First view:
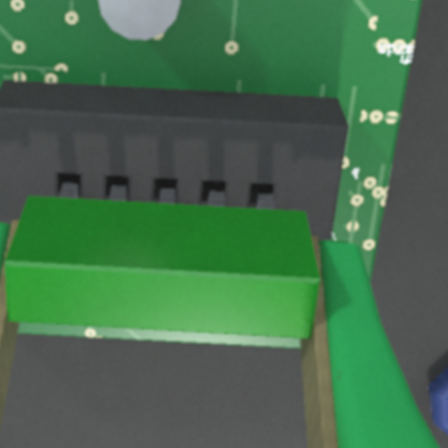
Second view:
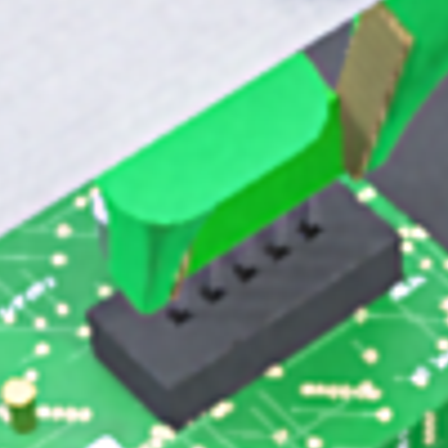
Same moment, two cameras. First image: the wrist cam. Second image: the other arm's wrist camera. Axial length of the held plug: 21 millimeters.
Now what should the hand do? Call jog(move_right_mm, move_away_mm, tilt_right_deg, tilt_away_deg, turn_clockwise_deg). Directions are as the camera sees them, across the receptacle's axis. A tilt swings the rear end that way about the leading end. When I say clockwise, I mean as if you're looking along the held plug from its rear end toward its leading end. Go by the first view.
jog(-0.3, 0.0, 0, 0, 0)
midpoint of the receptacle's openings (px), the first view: [165, 190]
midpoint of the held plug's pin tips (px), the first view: [167, 195]
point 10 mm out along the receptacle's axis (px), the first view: [162, 234]
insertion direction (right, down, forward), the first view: [0.03, -0.50, 0.87]
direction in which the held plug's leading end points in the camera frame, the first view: [0.04, -0.50, 0.87]
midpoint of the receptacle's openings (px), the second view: [245, 270]
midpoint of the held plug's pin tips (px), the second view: [246, 262]
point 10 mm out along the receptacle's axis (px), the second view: [239, 213]
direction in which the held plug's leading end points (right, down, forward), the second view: [0.02, 0.49, 0.87]
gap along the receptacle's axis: 1 mm
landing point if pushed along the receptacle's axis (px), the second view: [246, 269]
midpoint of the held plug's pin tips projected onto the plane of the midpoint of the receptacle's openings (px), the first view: [167, 190]
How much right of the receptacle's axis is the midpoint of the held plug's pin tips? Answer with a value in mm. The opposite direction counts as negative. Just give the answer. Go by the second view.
0
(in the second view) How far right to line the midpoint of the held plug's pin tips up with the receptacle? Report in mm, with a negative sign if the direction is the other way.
0
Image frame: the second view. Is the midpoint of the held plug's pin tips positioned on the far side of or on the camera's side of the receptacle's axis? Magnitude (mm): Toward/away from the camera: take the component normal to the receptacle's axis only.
0 mm
